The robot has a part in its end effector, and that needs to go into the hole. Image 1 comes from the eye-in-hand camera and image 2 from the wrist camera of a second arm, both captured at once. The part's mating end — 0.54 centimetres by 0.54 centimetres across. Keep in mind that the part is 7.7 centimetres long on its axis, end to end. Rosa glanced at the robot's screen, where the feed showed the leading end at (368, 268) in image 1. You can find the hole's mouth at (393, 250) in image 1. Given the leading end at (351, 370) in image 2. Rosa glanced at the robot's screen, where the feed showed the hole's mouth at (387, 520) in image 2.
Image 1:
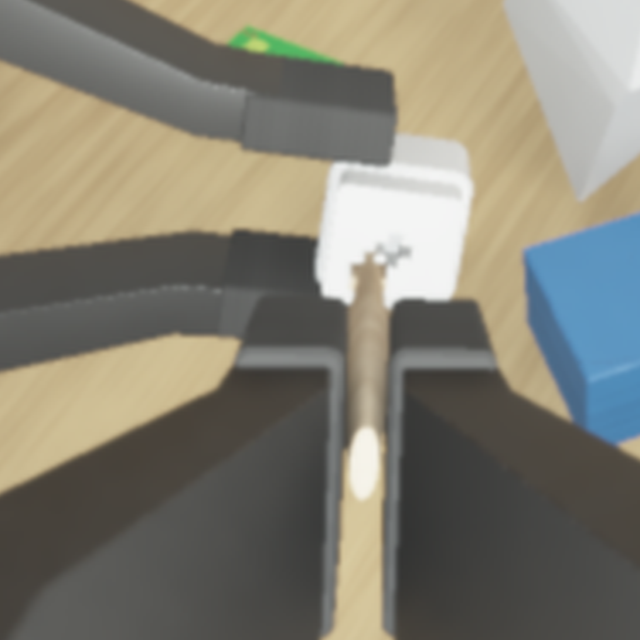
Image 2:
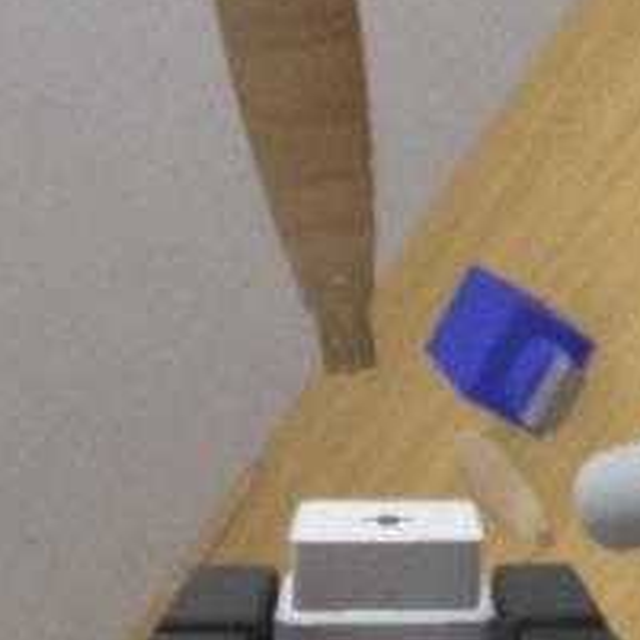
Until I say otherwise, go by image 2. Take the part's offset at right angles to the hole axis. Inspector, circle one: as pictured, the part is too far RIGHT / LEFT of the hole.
Left
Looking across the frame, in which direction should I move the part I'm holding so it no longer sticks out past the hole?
To the right.
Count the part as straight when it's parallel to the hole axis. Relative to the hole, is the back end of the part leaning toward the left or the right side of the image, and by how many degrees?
Toward the left side, 10 degrees
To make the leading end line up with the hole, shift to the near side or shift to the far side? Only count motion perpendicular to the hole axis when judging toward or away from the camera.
Far side
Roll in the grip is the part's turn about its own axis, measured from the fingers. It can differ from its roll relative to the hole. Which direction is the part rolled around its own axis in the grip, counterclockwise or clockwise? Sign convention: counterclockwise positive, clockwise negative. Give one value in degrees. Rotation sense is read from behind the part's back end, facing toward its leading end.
-2
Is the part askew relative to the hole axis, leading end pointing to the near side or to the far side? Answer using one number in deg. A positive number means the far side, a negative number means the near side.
0
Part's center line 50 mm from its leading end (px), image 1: (366, 374)
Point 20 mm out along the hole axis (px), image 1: (392, 306)
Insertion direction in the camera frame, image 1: [-0.13, -0.32, 0.94]
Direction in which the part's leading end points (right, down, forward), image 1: [-0.15, -0.15, 0.98]
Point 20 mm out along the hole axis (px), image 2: (389, 335)
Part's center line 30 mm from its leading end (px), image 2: (299, 75)
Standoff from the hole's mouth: 16.6 mm
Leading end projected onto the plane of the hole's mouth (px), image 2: (350, 528)
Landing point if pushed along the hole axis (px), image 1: (370, 224)
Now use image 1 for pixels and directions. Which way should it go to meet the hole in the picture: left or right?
Right
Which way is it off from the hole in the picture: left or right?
Left
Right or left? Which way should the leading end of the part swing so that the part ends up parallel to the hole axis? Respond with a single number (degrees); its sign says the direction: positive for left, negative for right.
-1
